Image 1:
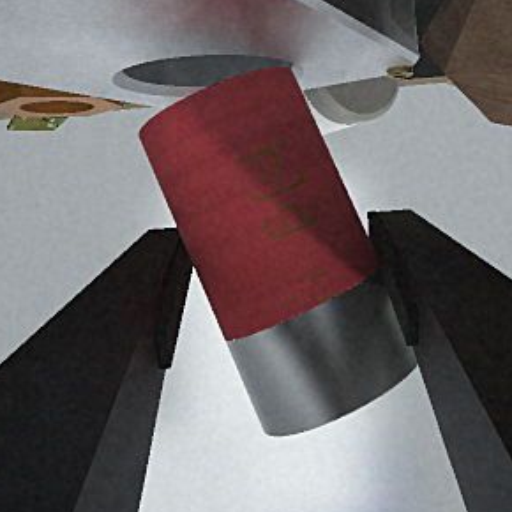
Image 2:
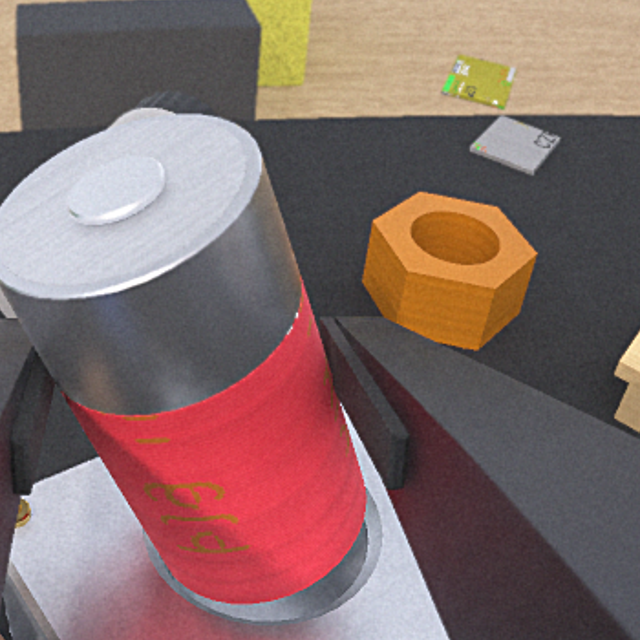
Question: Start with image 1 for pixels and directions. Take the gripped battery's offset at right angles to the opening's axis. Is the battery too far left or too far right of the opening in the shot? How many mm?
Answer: Right, 1 mm
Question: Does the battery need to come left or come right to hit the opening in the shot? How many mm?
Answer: Left, 1 mm
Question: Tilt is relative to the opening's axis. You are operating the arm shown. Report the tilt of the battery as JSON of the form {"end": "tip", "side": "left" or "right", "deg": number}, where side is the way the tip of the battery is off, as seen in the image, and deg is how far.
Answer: {"end": "tip", "side": "left", "deg": 20}
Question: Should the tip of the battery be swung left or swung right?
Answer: It should be swung right.
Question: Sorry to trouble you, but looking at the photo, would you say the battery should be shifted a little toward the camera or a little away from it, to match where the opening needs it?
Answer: away
